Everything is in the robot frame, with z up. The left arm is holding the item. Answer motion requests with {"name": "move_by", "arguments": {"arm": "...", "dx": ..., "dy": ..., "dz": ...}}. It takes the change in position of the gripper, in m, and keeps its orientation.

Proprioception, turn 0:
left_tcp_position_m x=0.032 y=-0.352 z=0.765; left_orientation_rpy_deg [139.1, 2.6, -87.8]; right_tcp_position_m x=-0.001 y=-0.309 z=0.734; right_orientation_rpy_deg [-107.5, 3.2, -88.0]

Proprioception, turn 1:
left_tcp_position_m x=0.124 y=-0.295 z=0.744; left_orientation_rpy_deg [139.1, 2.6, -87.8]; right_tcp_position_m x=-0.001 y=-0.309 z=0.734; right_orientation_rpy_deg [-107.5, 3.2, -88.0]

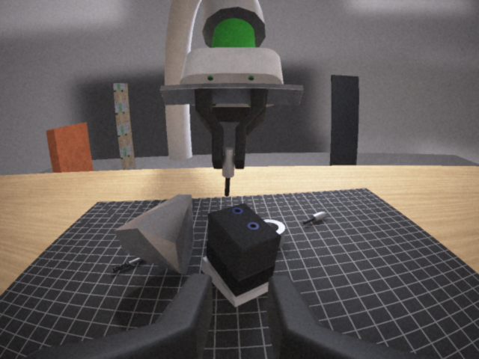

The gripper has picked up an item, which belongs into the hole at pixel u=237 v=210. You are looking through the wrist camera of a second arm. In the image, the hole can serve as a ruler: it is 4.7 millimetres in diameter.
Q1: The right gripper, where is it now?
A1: x=-0.001 y=-0.309 z=0.734

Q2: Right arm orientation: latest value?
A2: [-107.5, 3.2, -88.0]
